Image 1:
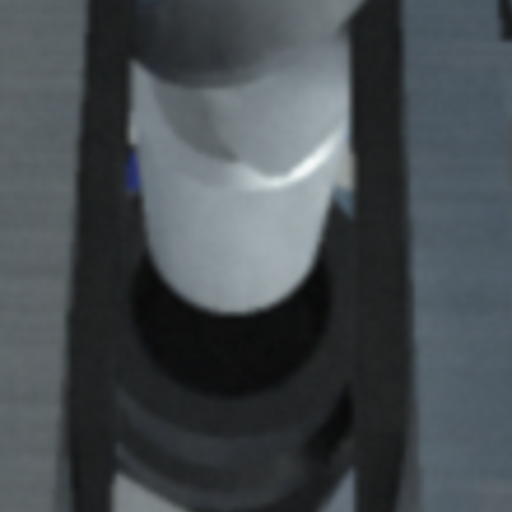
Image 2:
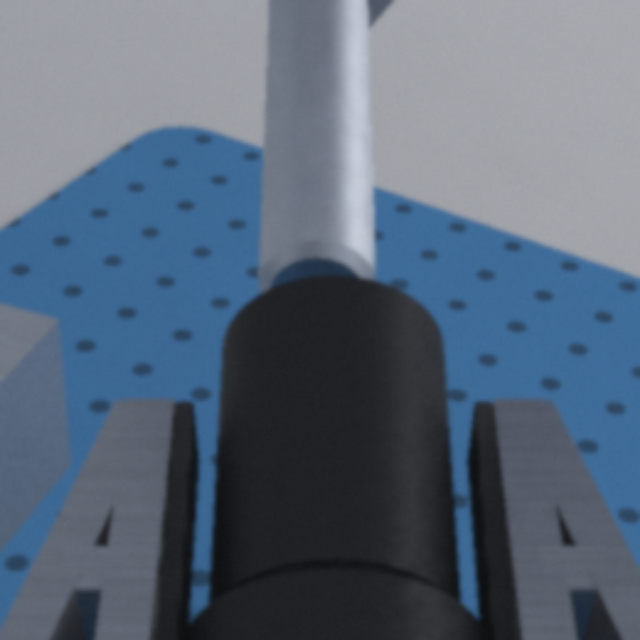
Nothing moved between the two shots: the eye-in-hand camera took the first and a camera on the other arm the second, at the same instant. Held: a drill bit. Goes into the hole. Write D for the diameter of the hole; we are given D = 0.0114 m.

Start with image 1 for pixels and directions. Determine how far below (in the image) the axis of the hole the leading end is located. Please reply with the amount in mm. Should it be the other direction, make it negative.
-2.5
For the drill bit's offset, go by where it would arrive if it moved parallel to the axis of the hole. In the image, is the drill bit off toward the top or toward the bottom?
Top
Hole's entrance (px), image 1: [231, 294]
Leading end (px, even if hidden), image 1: [233, 229]
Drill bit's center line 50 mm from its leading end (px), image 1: [246, 23]
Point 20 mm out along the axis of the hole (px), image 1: [234, 243]
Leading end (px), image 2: [317, 292]
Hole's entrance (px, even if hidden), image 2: [333, 355]
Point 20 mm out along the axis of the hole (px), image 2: [332, 174]
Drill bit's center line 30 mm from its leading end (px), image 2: [317, 55]
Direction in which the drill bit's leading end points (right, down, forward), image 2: [0.00, 0.80, -0.60]
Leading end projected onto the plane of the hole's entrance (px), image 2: [317, 374]
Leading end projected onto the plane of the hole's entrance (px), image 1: [231, 252]
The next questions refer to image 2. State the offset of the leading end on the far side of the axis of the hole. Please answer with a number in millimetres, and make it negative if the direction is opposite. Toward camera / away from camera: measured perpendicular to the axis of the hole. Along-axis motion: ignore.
2.2
